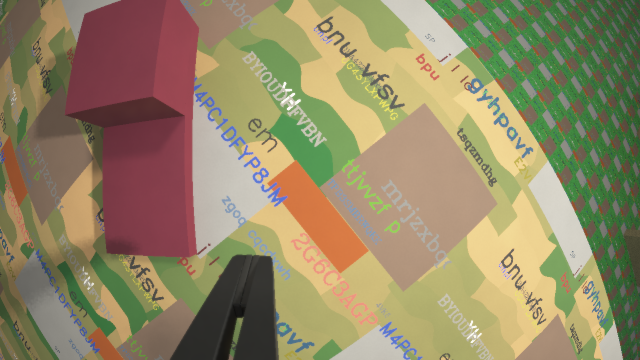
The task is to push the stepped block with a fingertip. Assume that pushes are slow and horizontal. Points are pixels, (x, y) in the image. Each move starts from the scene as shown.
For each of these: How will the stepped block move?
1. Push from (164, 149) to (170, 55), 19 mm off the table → It slides, and turns counterclockwise by about 25° (seen from above).
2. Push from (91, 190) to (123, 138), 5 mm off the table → It slides, and turns counterclockwise by about 15° (seen from above).
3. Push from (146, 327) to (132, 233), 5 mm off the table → It slides along with almost no turn.
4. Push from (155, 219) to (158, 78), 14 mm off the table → It slides, and turns counterclockwise by about 10° (seen from above).
